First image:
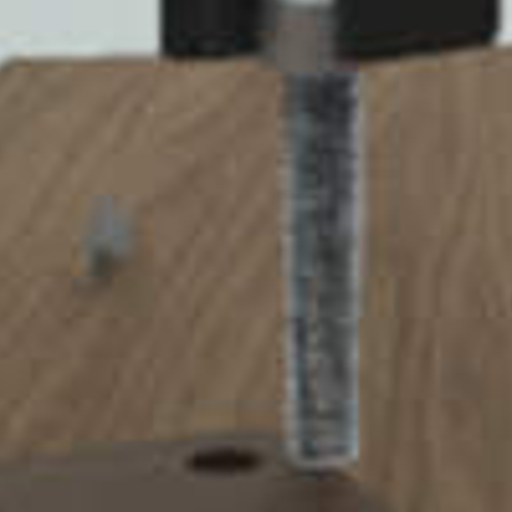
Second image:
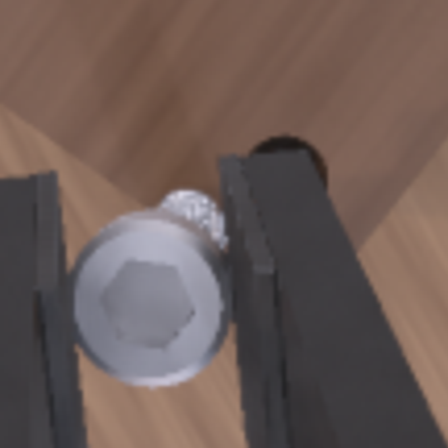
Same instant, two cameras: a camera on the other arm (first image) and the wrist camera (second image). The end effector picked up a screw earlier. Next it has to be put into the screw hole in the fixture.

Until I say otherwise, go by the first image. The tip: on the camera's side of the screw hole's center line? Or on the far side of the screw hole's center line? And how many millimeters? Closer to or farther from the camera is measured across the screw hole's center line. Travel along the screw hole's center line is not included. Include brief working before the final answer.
The first image: tip at [323, 453], screw hole at [224, 461]
The second image: tip at [187, 228], screw hole at [284, 177]
Let g be the gap along the axis, d the offset away from the first image's camera, and s the offset to the right in the first image
s ≈ 11.0 mm
In the first image it looks 0.7 mm out along the axis: 0.94 g + 0.33 d - 0.01 s = 0.7
In the second image it looks 1.8 mm out along the axis: 0.24 g + 0.94 d + 0.26 s = 1.8
Solving: g = 1.4 mm, d = -1.5 mm
Answer: 1.5 mm to the camera's side

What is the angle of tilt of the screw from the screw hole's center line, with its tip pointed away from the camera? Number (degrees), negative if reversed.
10
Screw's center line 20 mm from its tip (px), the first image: [322, 288]
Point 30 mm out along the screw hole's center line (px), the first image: [221, 196]
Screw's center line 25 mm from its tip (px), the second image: [171, 257]
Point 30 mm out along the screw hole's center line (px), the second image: [313, 258]
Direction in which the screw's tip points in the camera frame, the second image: [0.22, 0.04, 0.97]
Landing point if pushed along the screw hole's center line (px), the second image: [187, 224]
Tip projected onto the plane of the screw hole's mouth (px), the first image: [323, 464]

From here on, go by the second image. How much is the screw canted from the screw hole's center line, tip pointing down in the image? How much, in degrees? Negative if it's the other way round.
9

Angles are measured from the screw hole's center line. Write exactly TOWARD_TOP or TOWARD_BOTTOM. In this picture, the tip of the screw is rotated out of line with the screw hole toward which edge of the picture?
TOWARD_BOTTOM
